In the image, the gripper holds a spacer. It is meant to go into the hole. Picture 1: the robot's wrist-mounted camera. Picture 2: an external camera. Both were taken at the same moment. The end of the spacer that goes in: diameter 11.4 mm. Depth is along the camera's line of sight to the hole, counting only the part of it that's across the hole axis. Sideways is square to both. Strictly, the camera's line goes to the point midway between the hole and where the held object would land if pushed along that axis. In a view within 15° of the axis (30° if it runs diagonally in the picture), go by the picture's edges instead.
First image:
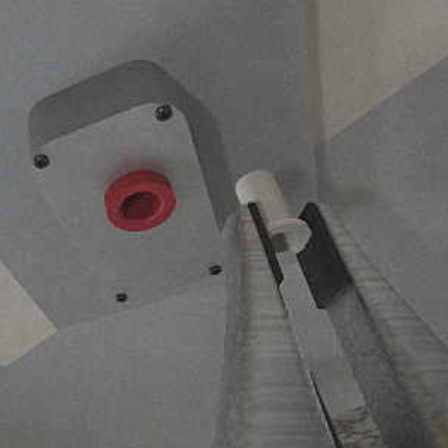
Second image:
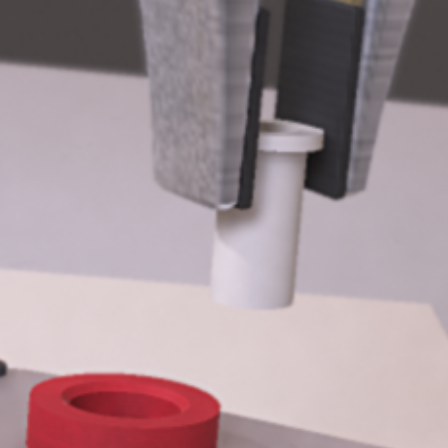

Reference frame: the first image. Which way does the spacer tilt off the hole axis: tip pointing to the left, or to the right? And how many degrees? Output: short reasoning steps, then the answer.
Tip at x=254, y=184
20 mm back along its center line: x=277, y=232
If it were straight, that would be at x=277, y=232
The difference has a component of 0.7 px to the left
At about 3.91 px/mm, that's 0.7 / 3.91 = 0.2 mm
Its rear end leans asin(0.2 / 20) = 1° that way, so its tip points to the right
So: 1° right
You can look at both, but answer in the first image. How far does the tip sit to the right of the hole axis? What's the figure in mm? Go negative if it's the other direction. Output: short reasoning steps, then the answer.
Tip at x=254, y=184, hole at x=141, y=208
Gap along the axis ≈ 6.4 mm
Pushed straight in, it lands at x=247, y=170
Its miss has a component of 112.9 px to the right
Scale that way ≈ 3.26 px/mm
Offset = 112.9 / 3.26 = 34.6 mm
So: 34.6
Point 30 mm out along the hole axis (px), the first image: x=159, y=279
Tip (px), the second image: x=251, y=299
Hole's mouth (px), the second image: x=125, y=399
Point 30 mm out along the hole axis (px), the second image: x=146, y=153
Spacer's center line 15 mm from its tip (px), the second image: x=260, y=191
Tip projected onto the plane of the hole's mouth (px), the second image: x=247, y=344
